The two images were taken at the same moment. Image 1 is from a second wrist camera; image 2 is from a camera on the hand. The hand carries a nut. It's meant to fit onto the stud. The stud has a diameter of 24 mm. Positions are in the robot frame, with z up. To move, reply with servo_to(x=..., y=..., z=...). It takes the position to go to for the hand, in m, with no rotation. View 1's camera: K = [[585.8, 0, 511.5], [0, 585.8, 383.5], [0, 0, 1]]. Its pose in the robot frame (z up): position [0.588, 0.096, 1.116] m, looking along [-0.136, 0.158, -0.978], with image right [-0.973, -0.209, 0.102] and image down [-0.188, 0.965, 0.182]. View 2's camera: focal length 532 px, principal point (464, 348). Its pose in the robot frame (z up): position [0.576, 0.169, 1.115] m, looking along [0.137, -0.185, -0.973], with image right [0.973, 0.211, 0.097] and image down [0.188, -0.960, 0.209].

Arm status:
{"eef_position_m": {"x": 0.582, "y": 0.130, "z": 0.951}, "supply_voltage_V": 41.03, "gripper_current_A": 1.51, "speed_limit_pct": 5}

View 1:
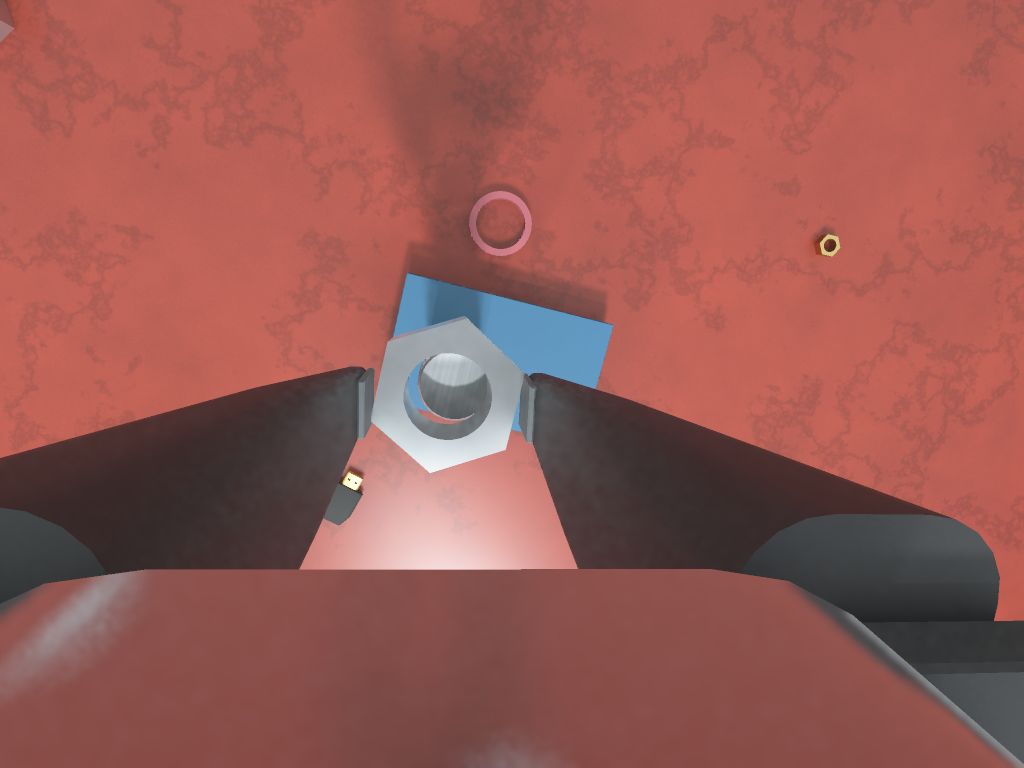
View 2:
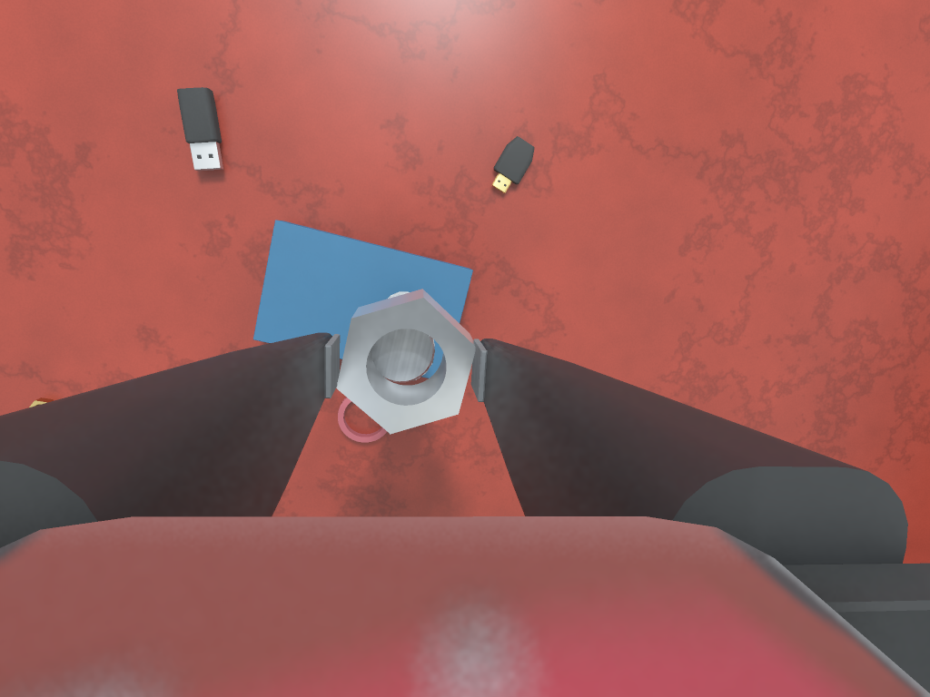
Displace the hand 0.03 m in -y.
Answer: servo_to(x=0.582, y=0.100, z=0.951)

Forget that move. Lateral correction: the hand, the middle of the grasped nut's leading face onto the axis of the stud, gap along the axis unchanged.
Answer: servo_to(x=0.580, y=0.130, z=0.951)
